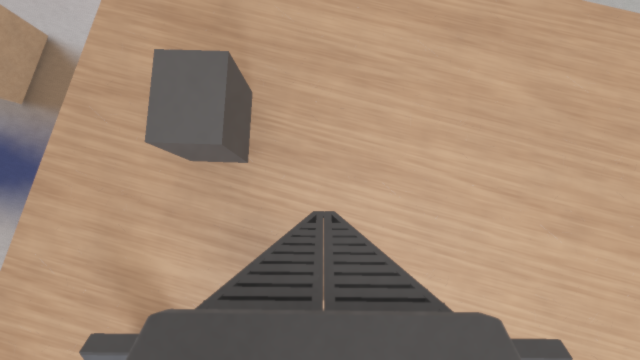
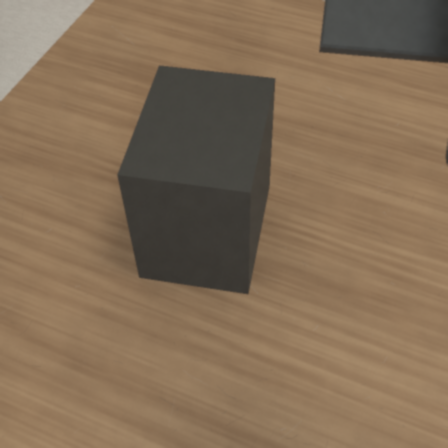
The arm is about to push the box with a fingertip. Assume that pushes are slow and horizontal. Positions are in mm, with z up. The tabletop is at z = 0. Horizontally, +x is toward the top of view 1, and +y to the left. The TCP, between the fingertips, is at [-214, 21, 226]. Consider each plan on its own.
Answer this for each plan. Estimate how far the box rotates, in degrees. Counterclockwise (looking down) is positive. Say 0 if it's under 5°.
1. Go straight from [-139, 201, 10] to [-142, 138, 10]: 43
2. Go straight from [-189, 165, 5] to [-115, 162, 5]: -14
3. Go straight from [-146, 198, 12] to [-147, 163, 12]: 19
